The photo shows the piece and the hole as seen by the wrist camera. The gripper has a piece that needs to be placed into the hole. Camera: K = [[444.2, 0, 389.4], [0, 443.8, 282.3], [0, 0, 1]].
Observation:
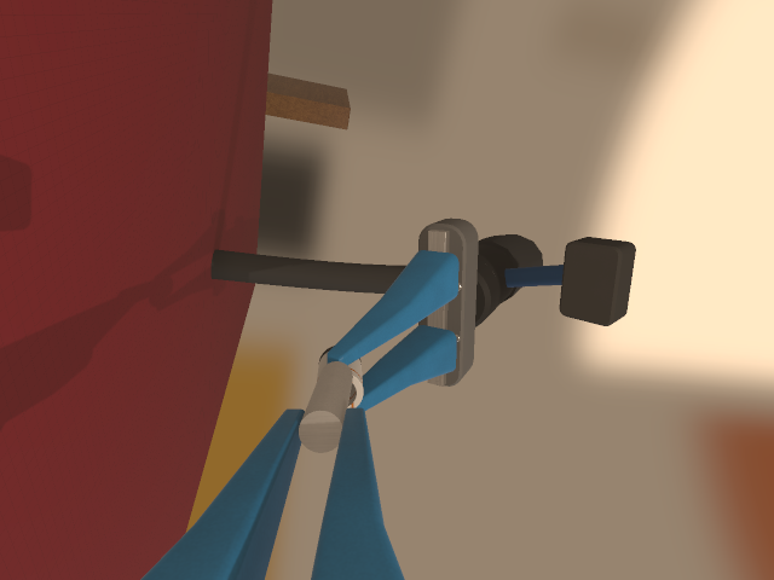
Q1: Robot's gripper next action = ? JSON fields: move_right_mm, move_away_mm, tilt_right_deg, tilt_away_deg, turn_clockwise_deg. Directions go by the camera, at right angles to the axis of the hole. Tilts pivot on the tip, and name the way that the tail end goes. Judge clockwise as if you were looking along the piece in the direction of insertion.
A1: {"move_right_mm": 1.4, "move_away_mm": 8.5, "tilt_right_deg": 5, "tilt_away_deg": 10, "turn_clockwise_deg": 0}
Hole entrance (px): (339,393)
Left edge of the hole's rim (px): (322,393)
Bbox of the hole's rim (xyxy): [322, 378, 356, 408]
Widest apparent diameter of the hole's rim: 34 px
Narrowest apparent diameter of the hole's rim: 30 px
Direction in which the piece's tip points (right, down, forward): [-0.02, -0.12, 0.99]
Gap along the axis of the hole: 1.4 mm
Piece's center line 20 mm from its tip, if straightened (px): (335,403)
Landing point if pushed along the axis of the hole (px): (336,375)
